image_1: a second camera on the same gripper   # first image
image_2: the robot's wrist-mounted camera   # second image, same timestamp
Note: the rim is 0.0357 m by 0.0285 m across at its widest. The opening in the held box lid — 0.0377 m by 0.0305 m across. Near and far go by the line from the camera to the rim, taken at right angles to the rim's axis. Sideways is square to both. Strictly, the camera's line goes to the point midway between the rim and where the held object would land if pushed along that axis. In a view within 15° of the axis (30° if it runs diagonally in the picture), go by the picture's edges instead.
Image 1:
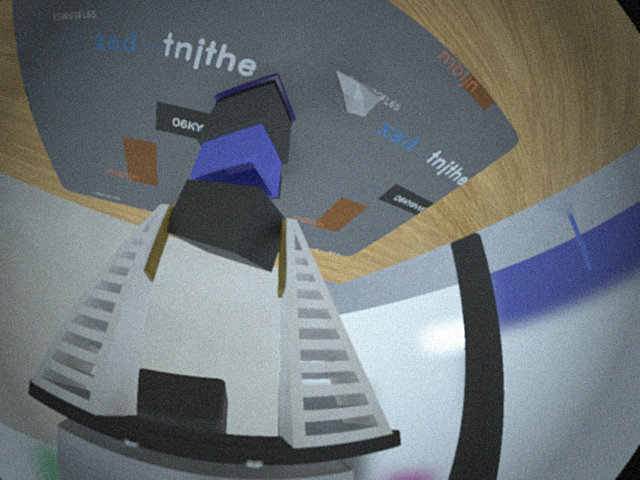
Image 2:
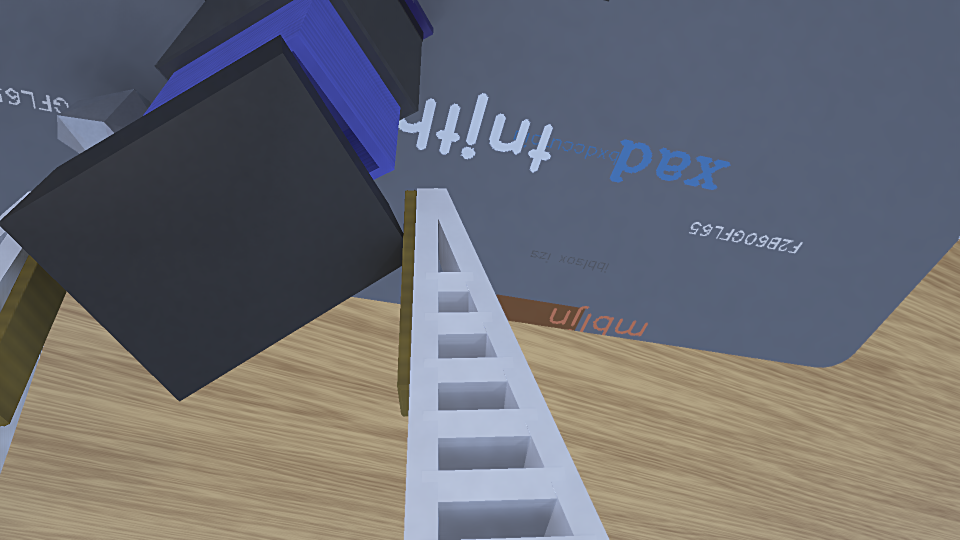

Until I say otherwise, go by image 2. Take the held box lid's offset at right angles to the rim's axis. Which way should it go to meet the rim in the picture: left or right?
Right
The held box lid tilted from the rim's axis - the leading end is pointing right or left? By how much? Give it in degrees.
Left, 4°
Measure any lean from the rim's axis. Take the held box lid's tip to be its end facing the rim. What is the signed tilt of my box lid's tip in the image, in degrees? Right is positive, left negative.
-4°
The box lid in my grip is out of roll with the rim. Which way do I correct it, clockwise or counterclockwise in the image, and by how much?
Counterclockwise, by 3°.
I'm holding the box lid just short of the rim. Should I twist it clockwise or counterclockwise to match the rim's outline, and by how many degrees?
Counterclockwise, 3 degrees.
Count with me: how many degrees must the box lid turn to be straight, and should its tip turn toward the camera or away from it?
20 degrees, toward the camera.
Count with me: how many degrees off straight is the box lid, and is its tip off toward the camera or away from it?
20 degrees, away from the camera.
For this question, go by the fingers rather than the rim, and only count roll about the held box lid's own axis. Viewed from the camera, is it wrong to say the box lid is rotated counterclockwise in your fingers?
No
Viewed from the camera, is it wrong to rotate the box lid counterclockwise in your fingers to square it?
Yes
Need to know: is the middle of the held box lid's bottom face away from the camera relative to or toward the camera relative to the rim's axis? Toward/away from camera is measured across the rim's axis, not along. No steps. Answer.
Away
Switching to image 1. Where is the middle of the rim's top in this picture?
(234,186)
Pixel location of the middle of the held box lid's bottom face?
(238,200)
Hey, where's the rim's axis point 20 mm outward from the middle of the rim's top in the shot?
(226,221)
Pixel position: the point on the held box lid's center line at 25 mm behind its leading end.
(218,250)
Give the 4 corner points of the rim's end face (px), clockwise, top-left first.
(189,176), (254,157), (278,196), (219,208)
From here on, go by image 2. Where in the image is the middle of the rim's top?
(266,151)
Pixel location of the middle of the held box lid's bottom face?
(235,186)
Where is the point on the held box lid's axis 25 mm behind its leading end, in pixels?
(227,240)
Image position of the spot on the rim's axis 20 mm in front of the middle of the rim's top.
(241,218)
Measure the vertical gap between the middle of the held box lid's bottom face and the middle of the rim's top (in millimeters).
8.9 mm
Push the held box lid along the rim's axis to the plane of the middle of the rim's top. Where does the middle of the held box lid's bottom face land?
(247,158)
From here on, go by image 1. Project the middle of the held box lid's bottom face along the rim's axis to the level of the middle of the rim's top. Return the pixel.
(241,185)
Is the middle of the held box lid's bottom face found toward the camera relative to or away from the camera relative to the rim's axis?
Toward
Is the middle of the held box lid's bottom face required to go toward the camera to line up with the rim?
No
